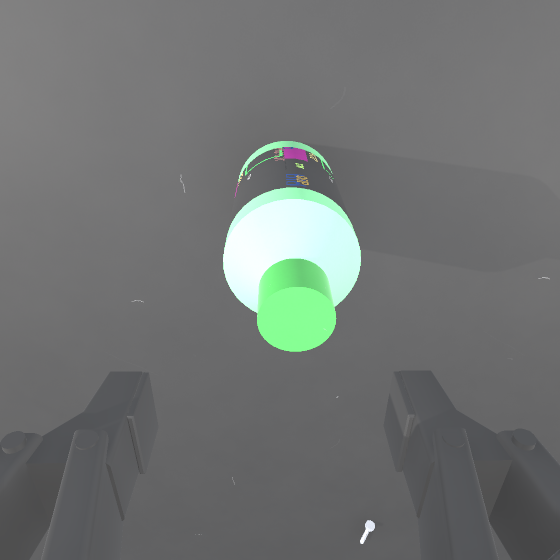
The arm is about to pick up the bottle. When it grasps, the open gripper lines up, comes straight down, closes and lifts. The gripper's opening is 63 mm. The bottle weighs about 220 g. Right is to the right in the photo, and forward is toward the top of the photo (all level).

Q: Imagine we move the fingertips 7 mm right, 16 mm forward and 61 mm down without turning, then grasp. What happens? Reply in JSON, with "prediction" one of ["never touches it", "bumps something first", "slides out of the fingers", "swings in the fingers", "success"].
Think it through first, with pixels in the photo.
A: Open fingertips: (205, 246) and (376, 247)
Their height above the table: 120 mm
Way in: clear.
The fingers overlap it by 19 mm from their tips.
They meet a corner or a slope.
That's too steep for friction to hold.
Answer: {"prediction": "slides out of the fingers"}
